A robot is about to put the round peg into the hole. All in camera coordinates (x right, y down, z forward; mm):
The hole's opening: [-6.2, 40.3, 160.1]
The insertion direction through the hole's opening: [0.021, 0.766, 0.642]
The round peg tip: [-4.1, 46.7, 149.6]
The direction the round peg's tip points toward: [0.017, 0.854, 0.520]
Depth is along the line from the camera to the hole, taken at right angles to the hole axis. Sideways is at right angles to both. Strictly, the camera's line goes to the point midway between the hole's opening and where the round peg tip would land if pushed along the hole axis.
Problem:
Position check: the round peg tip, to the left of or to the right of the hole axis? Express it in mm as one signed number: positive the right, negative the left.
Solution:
1.1
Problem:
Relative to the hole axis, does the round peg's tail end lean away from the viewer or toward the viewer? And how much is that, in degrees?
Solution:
9° away
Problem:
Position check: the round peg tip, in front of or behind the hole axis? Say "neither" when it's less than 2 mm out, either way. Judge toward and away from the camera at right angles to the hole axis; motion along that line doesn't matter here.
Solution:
in front
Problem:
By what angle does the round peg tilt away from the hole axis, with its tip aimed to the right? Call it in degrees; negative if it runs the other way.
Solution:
-1
